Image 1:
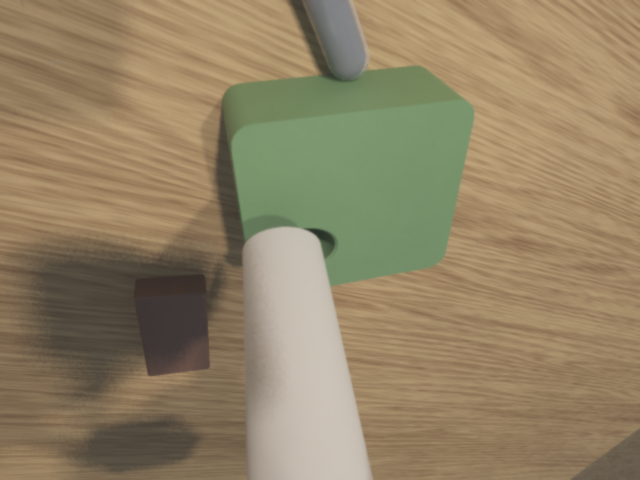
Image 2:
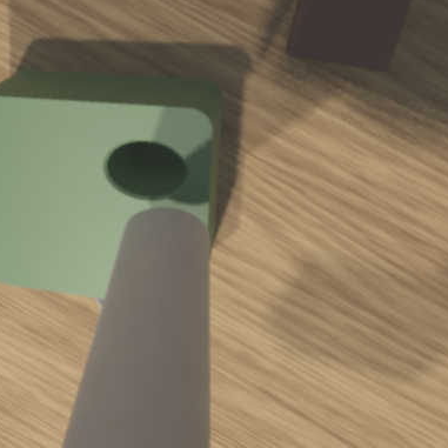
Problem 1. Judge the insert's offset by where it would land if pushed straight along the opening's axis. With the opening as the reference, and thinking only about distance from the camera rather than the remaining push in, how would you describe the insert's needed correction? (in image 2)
Closer to the camera
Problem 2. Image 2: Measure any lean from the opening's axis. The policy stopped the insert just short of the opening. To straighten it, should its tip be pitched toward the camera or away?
Its tip should be pitched toward the camera.
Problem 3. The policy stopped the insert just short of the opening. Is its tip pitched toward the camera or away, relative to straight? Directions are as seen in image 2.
Its tip is pitched away from the camera.
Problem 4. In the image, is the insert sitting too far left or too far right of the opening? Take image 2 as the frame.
Right
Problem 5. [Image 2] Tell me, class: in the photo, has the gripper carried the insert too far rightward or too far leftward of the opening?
It has carried it too far rightward.
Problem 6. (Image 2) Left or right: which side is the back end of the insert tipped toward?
Right
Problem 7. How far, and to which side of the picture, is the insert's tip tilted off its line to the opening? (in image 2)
5° to the left
